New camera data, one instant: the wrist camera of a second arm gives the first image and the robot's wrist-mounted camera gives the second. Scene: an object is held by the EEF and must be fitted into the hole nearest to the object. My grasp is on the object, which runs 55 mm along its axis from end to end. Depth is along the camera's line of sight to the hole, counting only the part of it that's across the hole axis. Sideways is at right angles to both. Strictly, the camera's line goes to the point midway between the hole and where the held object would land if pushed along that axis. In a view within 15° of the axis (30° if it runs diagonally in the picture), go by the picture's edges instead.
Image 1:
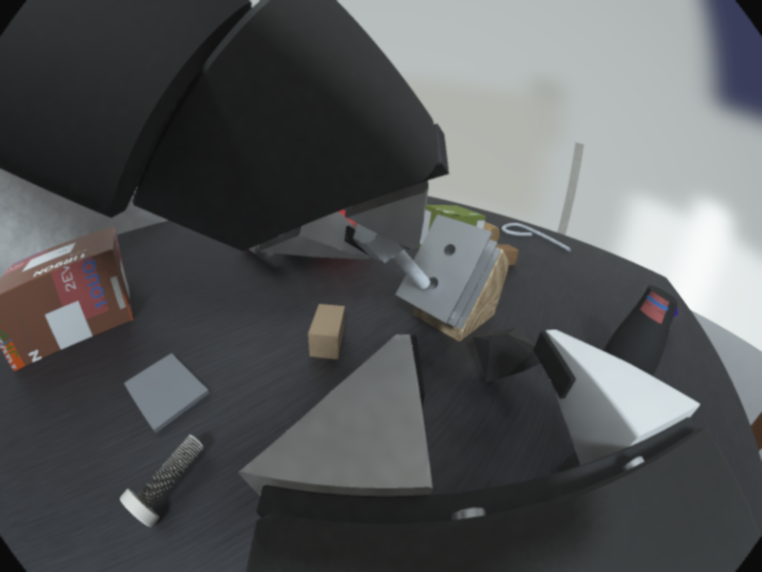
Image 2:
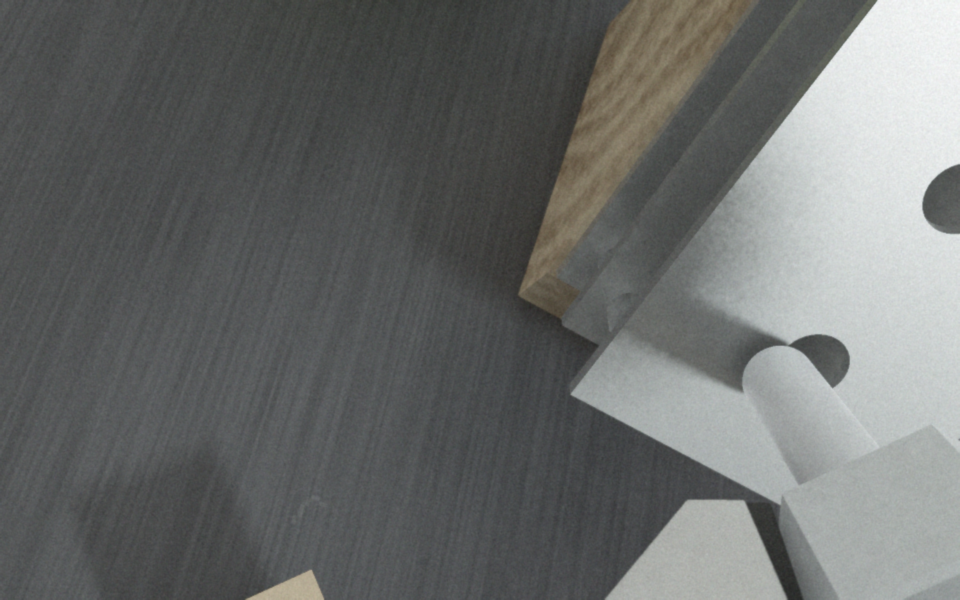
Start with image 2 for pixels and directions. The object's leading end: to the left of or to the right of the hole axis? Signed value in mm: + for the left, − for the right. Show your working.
Leading end at [777, 378], hole at [813, 365]
Gap along the axis ≈ 2.0 mm
Pushed straight in, it lands at [772, 367]
Its miss has a component of 38.1 px to the left
Scale that way ≈ 9.87 px/mm
Offset = 38.1 / 9.87 = 3.9 mm
Answer: +3.9
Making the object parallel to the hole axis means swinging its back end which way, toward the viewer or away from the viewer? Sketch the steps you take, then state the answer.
Leading end at [777, 378]
30 mm back along its center line: [868, 509]
If it were straight, that would be at [861, 583]
The difference has a component of 60.4 px toward the viewer
At about 9.62 px/mm, that's 60.4 / 9.62 = 6.3 mm
Its back end leans asin(6.3 / 30) = 12° that way, so its leading end points away from the viewer
Answer: Away
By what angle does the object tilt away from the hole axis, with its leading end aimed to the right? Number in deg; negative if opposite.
-5
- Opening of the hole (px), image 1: [432, 283]
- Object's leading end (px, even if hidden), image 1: [424, 283]
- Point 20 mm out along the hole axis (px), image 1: [416, 272]
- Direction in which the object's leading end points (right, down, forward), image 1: [0.55, 0.48, 0.69]
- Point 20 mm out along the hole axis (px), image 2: [870, 485]
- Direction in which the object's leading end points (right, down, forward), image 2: [0.02, -0.27, 0.96]
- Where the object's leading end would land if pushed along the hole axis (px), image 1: [425, 284]
